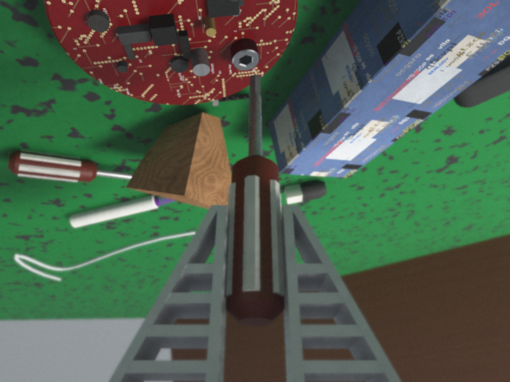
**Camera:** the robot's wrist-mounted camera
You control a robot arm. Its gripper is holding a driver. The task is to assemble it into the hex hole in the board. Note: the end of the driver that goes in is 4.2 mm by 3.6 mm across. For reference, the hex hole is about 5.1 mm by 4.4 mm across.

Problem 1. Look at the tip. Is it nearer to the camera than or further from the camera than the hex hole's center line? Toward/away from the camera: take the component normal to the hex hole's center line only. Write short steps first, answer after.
Tip at (255, 78), hex hole at (246, 61)
Gap along the axis ≈ 10.2 mm
Pushed straight in, it lands at (250, 56)
Its miss has a component of 3.1 px nearer to the camera
Scale that way ≈ 1.99 px/mm
Offset = 3.1 / 1.99 = 1.6 mm
Answer: Nearer
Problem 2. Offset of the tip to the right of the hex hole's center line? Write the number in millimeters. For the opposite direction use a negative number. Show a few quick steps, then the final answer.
Tip at (255, 78), hex hole at (246, 61)
Gap along the axis ≈ 10.2 mm
Pushed straight in, it lands at (250, 56)
Its miss has a component of 5.1 px to the right
Scale that way ≈ 2.72 px/mm
Offset = 5.1 / 2.72 = 1.9 mm
Answer: 1.9
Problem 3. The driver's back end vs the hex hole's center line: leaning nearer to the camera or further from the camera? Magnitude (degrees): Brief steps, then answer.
If it were straight, the driver would be seen about 49° from end-on
It's seen about 39° from end-on
Its back end leans 49 - 39 = 10° nearer to the camera, so its tip points further from the camera
Answer: Nearer, 10°
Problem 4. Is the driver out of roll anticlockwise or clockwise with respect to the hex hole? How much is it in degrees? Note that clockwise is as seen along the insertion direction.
Hard to tell from this view: probably between 18° clockwise and 11° anticlockwise. I'd look again from closer, or from another side.
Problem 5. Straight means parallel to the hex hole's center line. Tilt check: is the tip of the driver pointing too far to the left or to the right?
right
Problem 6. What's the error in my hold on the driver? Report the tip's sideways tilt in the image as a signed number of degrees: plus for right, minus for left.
8°
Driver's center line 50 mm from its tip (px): (255, 197)
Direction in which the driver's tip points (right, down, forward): [0.00, -0.83, 0.55]
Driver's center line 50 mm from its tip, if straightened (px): (282, 208)
